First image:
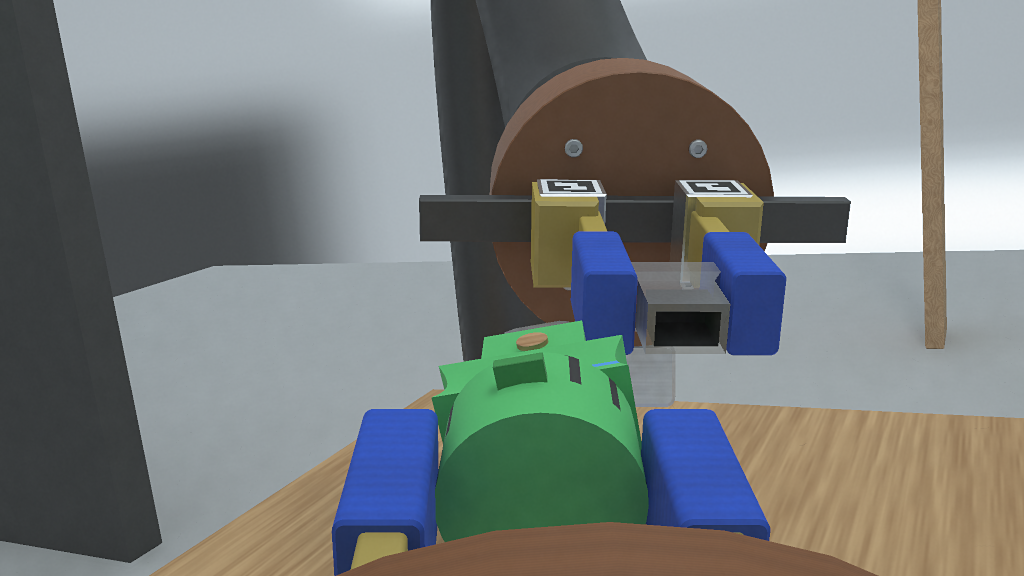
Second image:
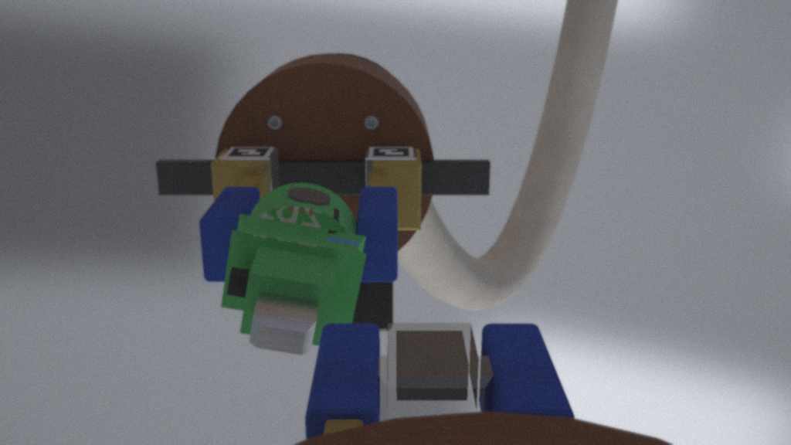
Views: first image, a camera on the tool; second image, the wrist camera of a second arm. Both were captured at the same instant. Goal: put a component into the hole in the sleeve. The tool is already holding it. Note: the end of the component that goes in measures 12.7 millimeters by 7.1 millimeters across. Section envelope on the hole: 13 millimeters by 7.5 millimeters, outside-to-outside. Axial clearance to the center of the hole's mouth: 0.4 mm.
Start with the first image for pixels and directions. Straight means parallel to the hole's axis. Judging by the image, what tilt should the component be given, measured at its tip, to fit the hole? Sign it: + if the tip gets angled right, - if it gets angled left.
-3°
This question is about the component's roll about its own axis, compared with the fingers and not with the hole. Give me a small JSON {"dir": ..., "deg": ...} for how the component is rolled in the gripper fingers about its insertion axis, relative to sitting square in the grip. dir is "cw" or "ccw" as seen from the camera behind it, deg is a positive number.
{"dir": "ccw", "deg": 12}
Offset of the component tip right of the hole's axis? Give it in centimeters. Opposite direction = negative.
-2.84
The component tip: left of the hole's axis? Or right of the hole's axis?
left
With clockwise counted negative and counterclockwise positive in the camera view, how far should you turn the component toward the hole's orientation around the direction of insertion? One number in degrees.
-12°
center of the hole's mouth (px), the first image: (687, 329)
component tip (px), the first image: (539, 336)
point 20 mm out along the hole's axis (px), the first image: (708, 370)
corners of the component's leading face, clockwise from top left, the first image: (515, 328), (559, 320), (564, 343), (520, 351)
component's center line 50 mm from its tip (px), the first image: (540, 466)
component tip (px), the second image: (280, 340)
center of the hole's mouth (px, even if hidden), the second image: (429, 347)
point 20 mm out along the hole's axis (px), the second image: (424, 304)
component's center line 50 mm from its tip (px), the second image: (299, 247)
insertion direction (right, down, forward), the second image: [0.00, 0.32, -0.95]
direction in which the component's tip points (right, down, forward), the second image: [0.04, 0.33, -0.94]
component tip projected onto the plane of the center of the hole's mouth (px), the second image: (280, 341)
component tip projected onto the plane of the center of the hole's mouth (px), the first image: (539, 335)
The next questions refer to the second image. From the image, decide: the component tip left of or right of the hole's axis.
left
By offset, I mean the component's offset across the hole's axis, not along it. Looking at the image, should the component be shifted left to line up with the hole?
No
